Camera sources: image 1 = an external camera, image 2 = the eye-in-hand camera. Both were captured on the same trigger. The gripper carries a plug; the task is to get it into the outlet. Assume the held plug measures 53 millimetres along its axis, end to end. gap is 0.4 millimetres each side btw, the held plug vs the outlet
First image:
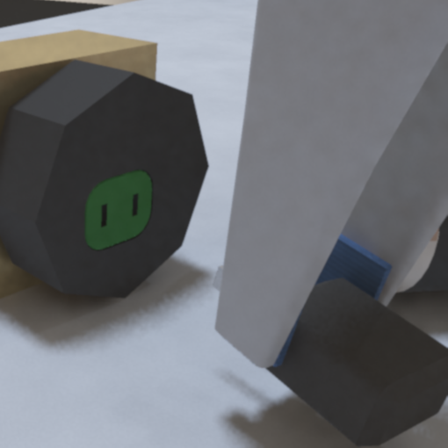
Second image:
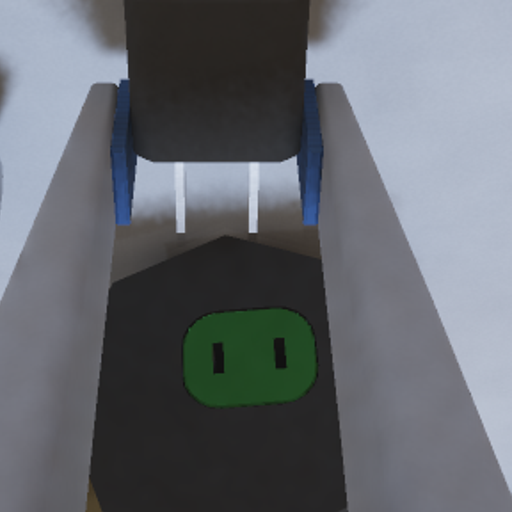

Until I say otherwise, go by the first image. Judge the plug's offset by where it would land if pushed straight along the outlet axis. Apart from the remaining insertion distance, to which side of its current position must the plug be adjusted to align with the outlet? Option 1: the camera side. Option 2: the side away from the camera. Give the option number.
1
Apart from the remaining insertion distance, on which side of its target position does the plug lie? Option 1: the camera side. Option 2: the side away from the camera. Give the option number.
2
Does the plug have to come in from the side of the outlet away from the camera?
Yes
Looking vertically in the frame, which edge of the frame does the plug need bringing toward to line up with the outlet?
The top edge
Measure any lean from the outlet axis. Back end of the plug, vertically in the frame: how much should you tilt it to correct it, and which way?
12°, up
